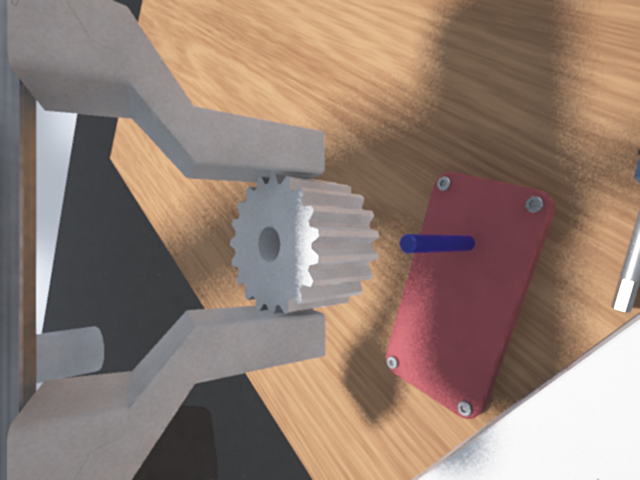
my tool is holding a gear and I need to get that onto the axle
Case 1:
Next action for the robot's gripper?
It's lined up and straight, so slide it straight on.
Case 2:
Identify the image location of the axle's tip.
[406, 243]
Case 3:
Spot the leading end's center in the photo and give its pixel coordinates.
[329, 243]
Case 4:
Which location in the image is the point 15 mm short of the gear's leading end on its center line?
[285, 244]
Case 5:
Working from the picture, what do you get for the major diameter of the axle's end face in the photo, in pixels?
15 px
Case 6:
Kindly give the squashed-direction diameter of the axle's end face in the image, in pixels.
13 px
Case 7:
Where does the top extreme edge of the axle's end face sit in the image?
[406, 236]
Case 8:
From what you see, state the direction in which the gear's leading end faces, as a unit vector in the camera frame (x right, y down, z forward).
[0.70, 0.00, 0.71]
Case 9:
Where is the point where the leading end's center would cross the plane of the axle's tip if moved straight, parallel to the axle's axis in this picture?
[407, 243]
